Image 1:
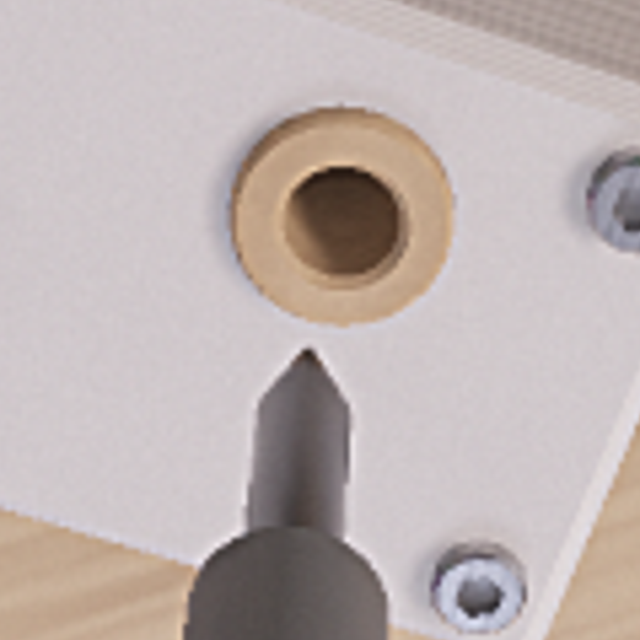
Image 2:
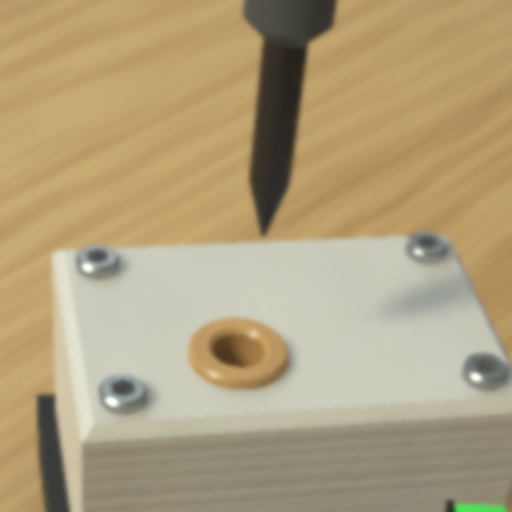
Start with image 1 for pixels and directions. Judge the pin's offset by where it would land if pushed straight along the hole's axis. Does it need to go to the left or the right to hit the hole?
right
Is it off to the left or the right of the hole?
left
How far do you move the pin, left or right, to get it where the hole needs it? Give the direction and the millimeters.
1 mm right
